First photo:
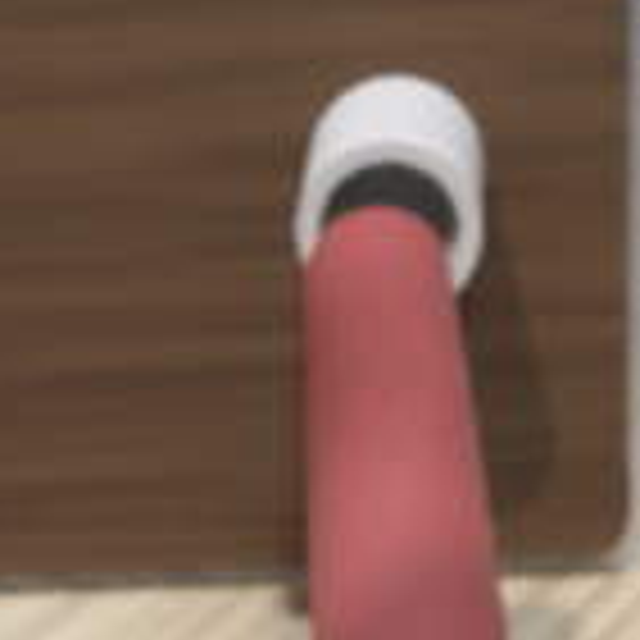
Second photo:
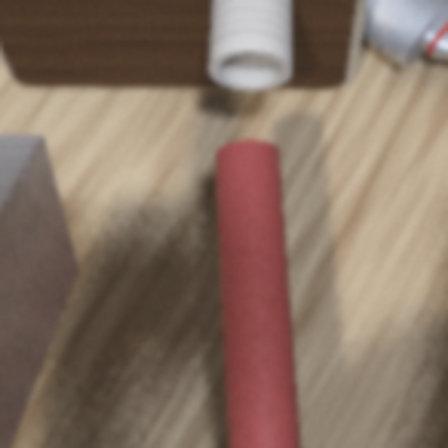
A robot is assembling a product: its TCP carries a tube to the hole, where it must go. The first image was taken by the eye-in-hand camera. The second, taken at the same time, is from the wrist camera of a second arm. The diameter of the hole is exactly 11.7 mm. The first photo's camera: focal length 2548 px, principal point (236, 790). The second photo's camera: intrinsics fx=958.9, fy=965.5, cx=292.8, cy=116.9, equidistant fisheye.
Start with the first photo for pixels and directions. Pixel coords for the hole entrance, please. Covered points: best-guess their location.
(388, 231)
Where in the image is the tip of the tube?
(378, 279)
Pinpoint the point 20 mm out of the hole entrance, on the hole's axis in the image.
(378, 323)
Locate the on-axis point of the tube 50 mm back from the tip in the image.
(404, 582)
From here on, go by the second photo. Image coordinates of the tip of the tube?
(247, 153)
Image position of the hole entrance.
(250, 70)
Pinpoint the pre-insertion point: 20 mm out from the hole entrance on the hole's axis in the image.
(248, 173)
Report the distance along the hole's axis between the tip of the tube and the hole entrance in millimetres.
17 mm
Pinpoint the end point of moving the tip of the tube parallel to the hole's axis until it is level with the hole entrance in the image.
(249, 64)
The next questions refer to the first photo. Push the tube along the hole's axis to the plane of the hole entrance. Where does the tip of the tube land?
(386, 202)
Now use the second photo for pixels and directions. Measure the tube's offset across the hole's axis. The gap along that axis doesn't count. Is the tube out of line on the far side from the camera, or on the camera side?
On the camera side, 2 mm.
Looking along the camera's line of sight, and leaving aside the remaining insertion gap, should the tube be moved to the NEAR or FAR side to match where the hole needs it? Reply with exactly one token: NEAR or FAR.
FAR
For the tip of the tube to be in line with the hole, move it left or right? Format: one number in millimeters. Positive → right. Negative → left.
0
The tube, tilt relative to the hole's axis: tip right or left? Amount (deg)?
Left, 4°
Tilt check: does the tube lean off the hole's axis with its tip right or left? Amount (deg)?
Left, 4°
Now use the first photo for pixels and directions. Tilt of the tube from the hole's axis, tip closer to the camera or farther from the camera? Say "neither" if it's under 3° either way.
neither
